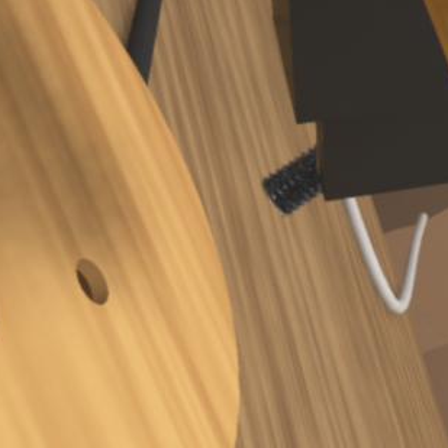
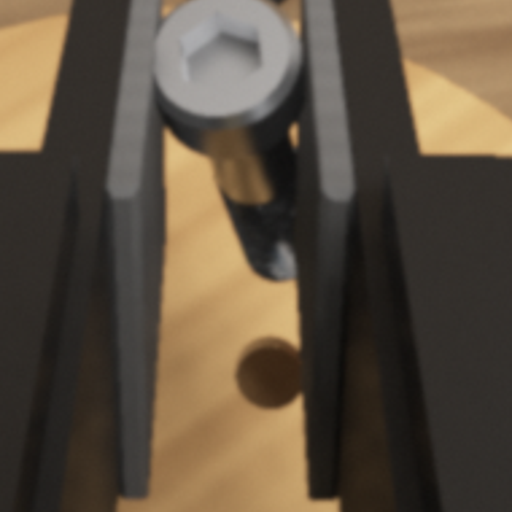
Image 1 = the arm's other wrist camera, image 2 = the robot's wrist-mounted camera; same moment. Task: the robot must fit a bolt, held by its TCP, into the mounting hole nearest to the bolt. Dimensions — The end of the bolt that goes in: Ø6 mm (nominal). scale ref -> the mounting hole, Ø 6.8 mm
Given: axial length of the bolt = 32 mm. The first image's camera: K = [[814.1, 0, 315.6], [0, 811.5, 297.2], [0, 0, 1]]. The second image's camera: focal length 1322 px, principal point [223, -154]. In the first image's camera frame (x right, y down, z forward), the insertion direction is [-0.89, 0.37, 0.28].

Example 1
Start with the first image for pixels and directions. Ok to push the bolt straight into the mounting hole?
No. Swing the bolt's rear end 8.3° down in the image and 3.2° towards the camera, pivoting on its leading end. Then push it straight in.
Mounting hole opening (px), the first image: [92, 281]
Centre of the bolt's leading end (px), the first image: [273, 198]
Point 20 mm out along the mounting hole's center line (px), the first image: [218, 223]
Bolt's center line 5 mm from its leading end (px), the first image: [305, 177]
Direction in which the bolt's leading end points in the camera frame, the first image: [-0.83, 0.51, 0.24]
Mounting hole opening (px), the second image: [270, 372]
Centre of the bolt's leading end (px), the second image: [280, 246]
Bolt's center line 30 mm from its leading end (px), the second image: [224, 64]
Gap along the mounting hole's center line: 28 mm
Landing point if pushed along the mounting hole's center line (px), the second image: [270, 372]
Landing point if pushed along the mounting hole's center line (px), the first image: [92, 281]
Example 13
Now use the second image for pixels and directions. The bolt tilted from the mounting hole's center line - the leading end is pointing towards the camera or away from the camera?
Away
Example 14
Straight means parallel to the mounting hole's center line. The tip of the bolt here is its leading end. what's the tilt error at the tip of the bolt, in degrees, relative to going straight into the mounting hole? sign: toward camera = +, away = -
-4.0°
